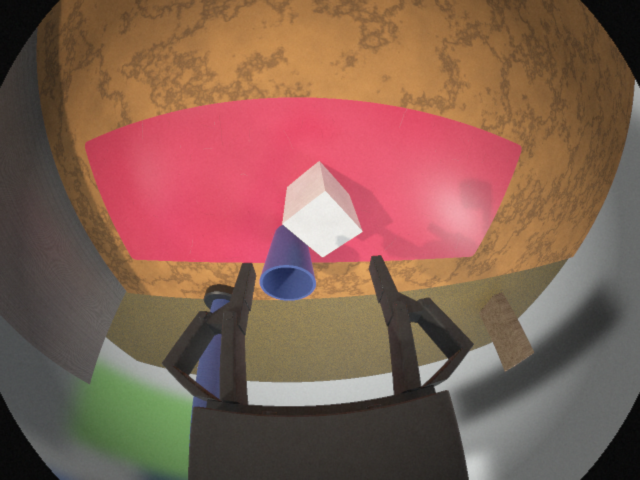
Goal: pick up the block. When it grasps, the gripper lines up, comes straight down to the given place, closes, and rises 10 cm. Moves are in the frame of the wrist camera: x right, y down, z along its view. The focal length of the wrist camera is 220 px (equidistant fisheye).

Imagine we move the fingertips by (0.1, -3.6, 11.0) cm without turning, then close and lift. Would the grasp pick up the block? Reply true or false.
false
